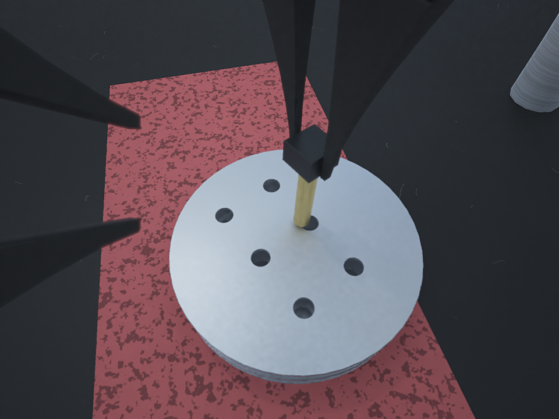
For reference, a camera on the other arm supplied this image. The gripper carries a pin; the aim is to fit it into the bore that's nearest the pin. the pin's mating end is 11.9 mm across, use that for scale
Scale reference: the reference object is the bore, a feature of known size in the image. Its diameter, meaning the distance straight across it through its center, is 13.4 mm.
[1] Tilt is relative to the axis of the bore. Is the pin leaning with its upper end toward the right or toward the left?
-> Its upper end is leaning toward the right.
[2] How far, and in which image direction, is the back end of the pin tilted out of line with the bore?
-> 1.5° to the right
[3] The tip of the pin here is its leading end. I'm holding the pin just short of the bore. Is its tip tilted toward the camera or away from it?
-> Toward the camera.
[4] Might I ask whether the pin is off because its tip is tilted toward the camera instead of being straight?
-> Yes
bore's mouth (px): [309, 222]
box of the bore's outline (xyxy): [300, 215, 318, 230]
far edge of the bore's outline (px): [310, 215]
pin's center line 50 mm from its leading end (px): [308, 174]
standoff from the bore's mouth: 0.3 mm
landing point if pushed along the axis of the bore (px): [301, 221]
